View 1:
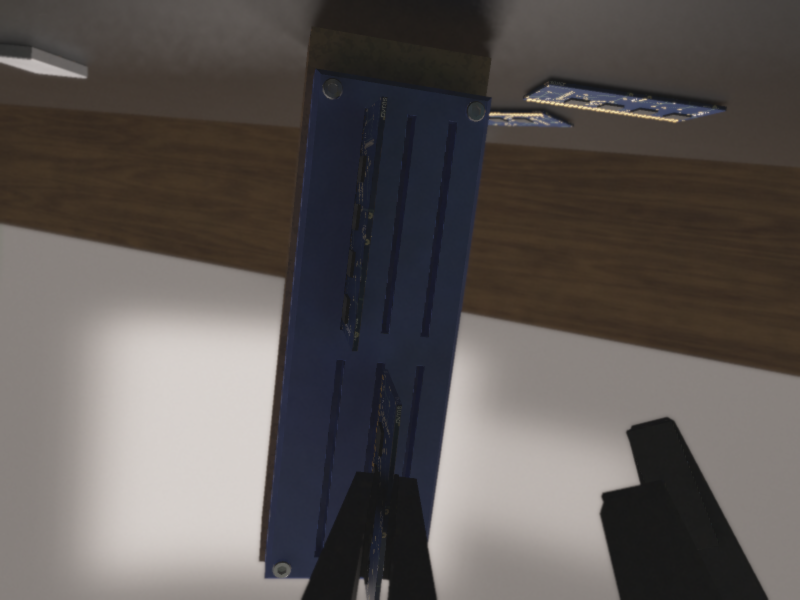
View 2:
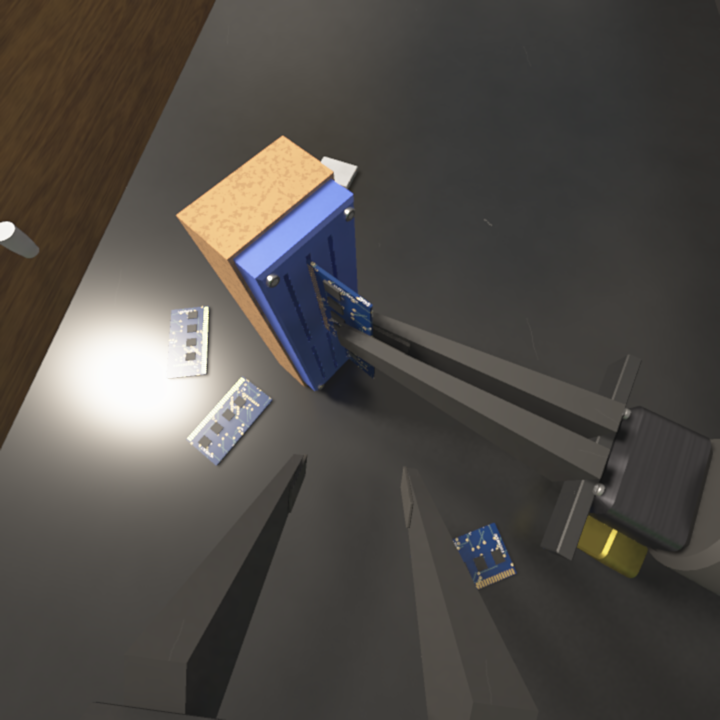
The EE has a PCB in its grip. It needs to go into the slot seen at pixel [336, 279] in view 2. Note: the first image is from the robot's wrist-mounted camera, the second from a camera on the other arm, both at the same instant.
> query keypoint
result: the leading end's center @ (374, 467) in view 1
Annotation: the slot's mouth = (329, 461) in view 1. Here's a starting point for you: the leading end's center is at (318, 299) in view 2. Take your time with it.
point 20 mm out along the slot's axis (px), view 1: (334, 489)
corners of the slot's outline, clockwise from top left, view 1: (336, 361), (344, 361), (322, 555), (314, 555)
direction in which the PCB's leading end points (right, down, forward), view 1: [-0.12, -0.16, 0.98]
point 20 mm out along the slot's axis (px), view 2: (364, 302)
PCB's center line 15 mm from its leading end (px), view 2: (340, 316)
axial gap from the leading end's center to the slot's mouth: 1.8 mm
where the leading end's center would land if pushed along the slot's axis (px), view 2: (315, 297)
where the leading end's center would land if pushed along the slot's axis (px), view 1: (373, 465)
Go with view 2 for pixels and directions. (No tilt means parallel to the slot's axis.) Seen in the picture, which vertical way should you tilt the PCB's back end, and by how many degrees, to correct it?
Down, 3°
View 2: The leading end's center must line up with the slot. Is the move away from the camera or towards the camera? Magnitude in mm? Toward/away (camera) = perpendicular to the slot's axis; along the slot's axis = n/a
6.0 mm away
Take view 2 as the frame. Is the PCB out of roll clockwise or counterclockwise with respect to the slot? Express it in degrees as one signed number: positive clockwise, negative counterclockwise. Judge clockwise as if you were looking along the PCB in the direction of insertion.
-1
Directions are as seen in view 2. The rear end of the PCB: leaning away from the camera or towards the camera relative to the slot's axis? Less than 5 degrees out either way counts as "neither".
neither
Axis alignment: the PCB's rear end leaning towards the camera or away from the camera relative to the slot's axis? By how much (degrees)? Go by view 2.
1 degree away
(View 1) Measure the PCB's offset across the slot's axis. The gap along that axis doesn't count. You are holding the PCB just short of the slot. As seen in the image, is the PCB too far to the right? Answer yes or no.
Yes
